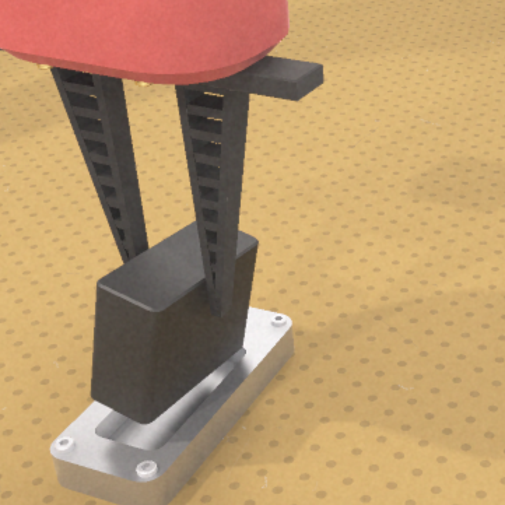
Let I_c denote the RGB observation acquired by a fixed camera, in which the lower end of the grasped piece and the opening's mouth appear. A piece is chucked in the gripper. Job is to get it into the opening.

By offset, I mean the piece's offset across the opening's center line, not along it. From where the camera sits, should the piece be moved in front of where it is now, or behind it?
in front
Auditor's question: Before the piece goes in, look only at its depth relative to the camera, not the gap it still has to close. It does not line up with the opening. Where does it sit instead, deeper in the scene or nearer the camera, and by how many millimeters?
Deeper in the scene, 1.6 mm
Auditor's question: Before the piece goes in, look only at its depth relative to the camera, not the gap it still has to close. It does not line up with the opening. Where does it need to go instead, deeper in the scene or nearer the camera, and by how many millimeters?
Nearer the camera, 1.6 mm
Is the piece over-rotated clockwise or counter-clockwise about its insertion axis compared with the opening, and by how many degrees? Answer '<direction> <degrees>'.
clockwise 4
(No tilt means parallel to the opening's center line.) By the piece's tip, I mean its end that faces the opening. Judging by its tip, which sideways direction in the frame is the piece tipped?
Left
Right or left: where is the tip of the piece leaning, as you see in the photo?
left
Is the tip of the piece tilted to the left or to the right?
The tip is tilted to the left.
